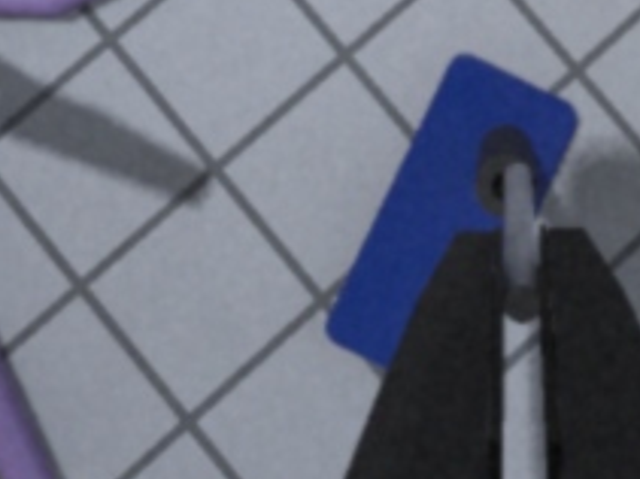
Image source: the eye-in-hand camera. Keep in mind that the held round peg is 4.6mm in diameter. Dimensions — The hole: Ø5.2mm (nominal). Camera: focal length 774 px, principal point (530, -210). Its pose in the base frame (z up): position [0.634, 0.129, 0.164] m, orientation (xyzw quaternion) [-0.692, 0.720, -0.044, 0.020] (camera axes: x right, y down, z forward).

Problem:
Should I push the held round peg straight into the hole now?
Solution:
Not yet. Move the held round peg 2.1 mm left and 2.2 mm to the far side. Then push it straight in.

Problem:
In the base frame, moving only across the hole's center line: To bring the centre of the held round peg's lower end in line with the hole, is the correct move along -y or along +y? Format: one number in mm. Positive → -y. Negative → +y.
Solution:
-2.2

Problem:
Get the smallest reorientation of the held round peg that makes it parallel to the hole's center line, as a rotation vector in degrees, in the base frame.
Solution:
[0, -1, 0]

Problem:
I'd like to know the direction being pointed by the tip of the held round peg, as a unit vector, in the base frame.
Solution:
[-0.02, 0.00, -1.00]

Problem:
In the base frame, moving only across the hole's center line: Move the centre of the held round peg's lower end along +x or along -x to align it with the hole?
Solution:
-x

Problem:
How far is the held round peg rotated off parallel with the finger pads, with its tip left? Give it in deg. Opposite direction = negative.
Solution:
1

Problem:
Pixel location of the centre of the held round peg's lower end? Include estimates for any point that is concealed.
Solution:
(517, 176)

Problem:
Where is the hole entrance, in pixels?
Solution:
(505, 186)

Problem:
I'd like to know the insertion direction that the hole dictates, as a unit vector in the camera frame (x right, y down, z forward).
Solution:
[-0.03, 0.09, 1.00]

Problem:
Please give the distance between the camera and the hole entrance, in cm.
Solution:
15.5 cm

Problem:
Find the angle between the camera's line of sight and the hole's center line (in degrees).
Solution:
22 degrees

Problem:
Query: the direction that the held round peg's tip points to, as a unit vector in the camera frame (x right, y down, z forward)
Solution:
[-0.03, 0.11, 0.99]

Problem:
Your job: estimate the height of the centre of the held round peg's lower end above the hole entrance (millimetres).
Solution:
1.5 mm

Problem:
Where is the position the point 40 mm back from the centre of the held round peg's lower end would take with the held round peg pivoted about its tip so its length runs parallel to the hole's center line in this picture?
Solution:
(522, 306)

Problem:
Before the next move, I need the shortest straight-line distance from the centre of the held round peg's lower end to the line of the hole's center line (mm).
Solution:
3.1 mm

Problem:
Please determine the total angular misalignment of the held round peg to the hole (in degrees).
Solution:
1 degree
